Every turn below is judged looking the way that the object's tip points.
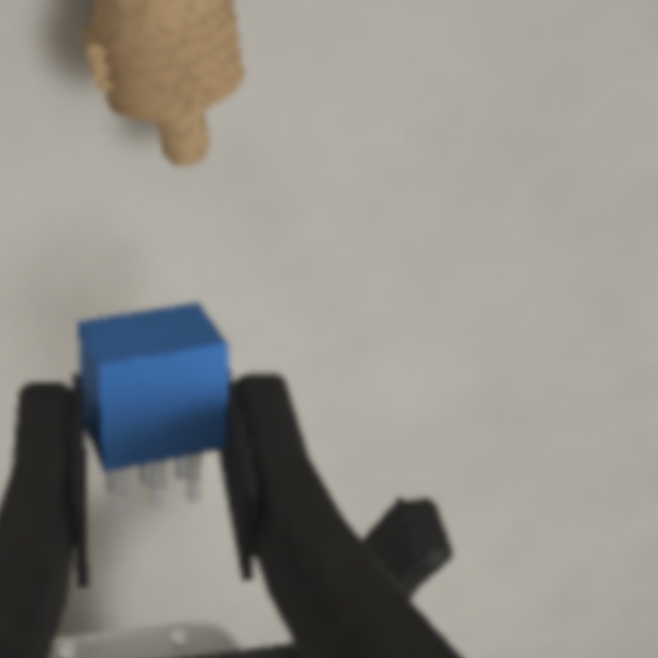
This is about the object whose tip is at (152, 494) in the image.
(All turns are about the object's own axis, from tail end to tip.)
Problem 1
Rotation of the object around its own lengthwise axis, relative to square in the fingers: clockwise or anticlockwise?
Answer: Anticlockwise
